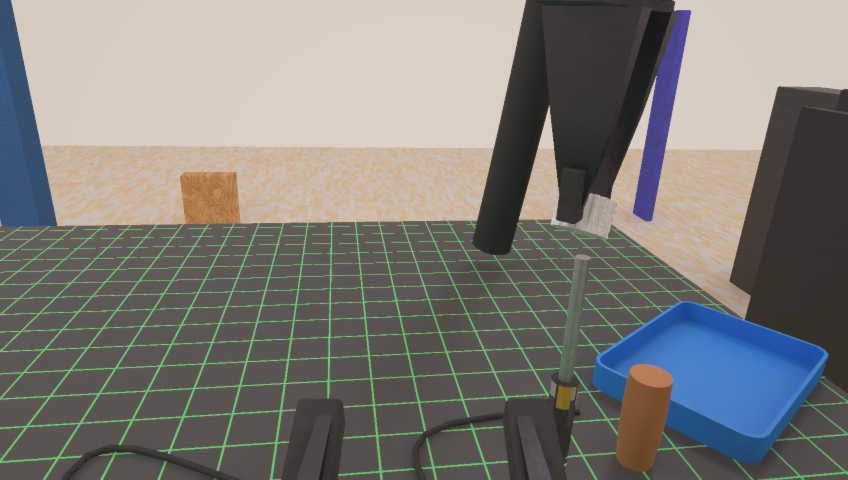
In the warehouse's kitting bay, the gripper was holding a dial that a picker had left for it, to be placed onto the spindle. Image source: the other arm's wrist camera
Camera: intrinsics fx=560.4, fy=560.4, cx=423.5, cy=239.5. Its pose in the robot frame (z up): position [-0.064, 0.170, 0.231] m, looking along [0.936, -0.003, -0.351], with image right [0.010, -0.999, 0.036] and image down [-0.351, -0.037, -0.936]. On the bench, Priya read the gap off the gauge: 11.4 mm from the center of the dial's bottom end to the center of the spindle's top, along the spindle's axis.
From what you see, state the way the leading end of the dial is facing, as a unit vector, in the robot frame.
[-0.34, 0.24, -0.91]
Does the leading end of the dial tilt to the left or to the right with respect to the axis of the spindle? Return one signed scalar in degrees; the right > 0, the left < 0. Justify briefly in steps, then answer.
Leading end at (578, 231)
10 mm back along its center line: (584, 210)
If it were straight, that would be at (581, 210)
The difference has a component of 2.9 px to the right
At about 2.31 px/mm, that's 2.9 / 2.31 = 1.3 mm
Its rear end leans asin(1.3 / 10) = 7° that way, so its leading end points to the left
So: -7
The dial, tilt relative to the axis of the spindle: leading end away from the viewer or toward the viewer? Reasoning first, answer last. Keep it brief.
If it were straight, the dial would be seen about 72° from end-on
It's seen about 95° from end-on
Its rear end leans 95 - 72 = 23° away from the viewer, so its leading end points toward the viewer
So: Toward
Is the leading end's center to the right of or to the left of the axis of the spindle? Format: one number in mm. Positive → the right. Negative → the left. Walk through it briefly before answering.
Leading end at (578, 231), spindle at (583, 257)
Gap along the axis ≈ 11.4 mm
Pushed straight on, it lands at (575, 255)
Its miss has a component of 8.1 px to the left
Scale that way ≈ 2.27 px/mm
Offset = 8.1 / 2.27 = 3.6 mm
So: -3.6
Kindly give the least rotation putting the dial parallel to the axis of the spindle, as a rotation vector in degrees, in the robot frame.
[-14, -20, 0]
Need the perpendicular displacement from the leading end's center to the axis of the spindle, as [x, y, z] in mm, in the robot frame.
[-2.0, -3.1, 0.0]
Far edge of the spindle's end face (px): (583, 254)
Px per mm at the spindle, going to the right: 2.3
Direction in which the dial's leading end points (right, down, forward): [-0.27, 0.96, 0.00]
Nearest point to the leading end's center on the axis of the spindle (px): (586, 233)
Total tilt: 24°
